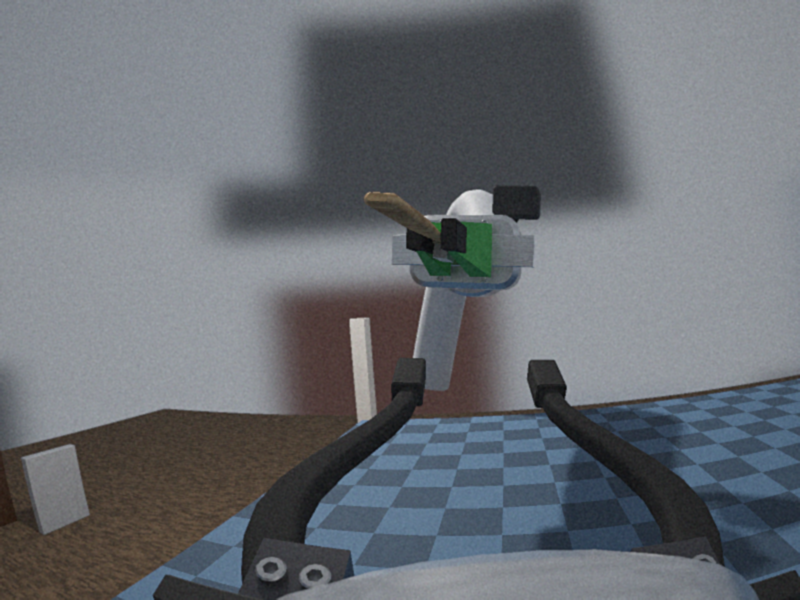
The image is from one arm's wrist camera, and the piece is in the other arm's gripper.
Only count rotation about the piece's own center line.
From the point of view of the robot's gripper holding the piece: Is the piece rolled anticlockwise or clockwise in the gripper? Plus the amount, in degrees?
6° anticlockwise
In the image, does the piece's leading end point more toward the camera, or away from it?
toward
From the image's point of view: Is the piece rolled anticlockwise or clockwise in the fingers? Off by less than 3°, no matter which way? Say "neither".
clockwise
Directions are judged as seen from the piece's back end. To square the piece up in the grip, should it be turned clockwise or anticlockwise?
clockwise
